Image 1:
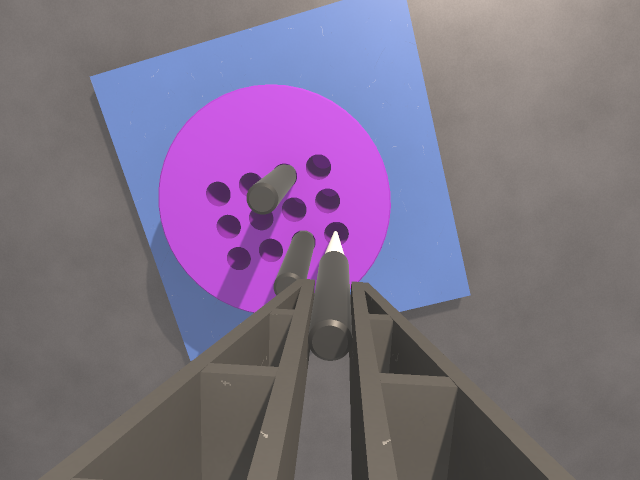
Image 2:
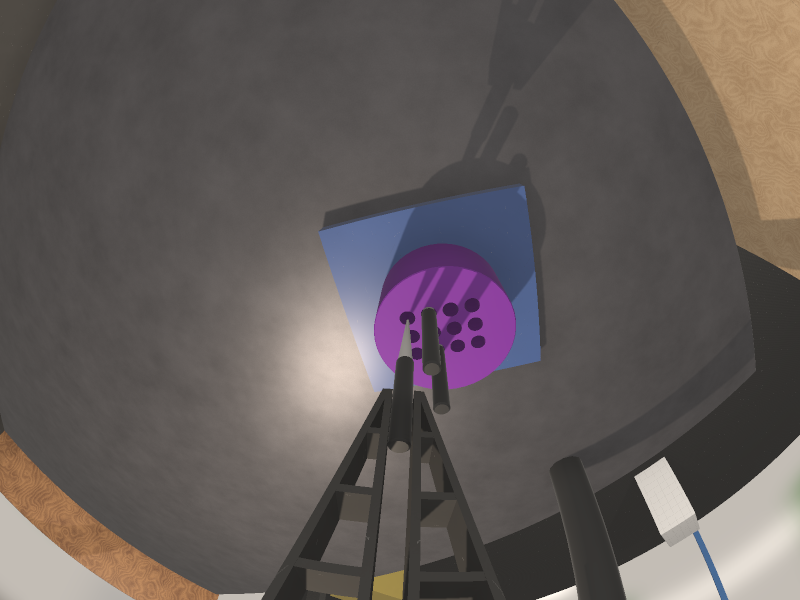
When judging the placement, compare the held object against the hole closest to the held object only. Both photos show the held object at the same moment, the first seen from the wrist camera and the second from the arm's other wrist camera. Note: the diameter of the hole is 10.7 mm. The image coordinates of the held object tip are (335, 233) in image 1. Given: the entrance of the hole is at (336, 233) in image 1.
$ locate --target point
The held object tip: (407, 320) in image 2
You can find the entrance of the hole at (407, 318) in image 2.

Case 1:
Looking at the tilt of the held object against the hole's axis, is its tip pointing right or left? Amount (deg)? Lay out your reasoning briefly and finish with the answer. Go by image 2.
Tip at (407, 320)
50 mm back along its center line: (404, 364)
If it were straight, that would be at (405, 364)
The difference has a component of 0.5 px left
At about 1.82 px/mm, that's 0.5 / 1.82 = 0.3 mm
Its rear end leans asin(0.3 / 50) = 0° that way
=> 0 degrees
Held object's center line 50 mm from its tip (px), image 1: (333, 266)
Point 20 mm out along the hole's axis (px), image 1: (335, 245)
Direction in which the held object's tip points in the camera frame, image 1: [0.04, -0.23, 0.97]
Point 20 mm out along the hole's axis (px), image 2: (406, 333)
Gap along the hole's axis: 2.0 mm
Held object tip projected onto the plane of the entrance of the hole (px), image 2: (407, 319)
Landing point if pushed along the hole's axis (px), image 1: (335, 232)
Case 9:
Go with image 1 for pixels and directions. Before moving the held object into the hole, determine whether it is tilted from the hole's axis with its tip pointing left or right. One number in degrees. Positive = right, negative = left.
0
